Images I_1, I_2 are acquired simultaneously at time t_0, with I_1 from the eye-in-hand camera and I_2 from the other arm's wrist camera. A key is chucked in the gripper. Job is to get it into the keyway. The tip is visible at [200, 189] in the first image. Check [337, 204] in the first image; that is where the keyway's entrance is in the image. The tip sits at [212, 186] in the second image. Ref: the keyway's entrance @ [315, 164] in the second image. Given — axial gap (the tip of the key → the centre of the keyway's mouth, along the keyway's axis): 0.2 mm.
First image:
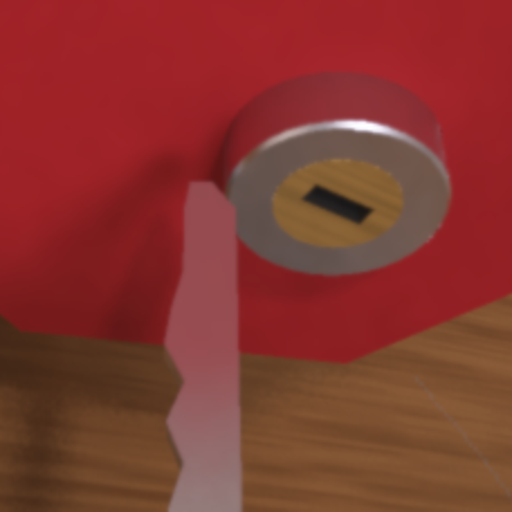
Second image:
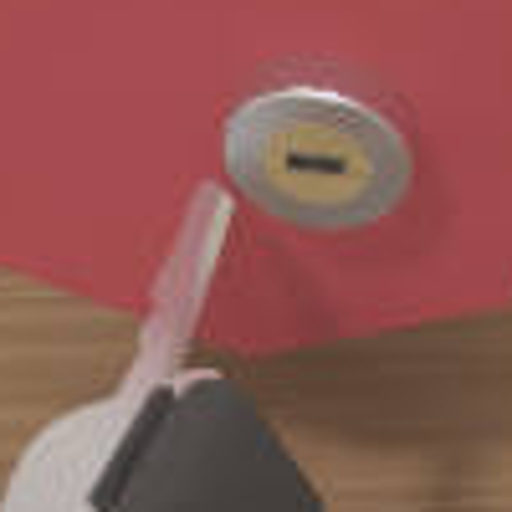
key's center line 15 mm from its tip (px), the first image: [199, 339]
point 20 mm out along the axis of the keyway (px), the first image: [358, 411]
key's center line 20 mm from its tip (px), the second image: [169, 314]
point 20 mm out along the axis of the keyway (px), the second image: [278, 292]
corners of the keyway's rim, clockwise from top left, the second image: [285, 153], [345, 158], [346, 174], [286, 169]
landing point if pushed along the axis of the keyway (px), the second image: [212, 185]
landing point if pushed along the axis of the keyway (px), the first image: [200, 187]

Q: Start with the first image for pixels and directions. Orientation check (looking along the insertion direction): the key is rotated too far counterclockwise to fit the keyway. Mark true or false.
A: True

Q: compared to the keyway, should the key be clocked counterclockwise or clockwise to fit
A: clockwise

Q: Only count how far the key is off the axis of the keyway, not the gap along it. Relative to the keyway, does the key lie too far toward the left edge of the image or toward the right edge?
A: It lies too far toward the left edge.

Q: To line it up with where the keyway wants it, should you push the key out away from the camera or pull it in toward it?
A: Push out

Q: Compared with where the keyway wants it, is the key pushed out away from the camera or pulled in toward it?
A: Pulled in

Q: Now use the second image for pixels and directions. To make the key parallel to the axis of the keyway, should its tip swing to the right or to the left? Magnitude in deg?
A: 0.0°
